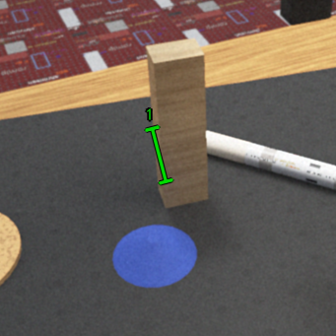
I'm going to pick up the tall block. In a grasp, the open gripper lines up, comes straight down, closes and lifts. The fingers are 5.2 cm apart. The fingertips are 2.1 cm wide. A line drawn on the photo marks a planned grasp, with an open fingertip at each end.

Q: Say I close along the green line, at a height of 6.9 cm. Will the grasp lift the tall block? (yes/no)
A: no
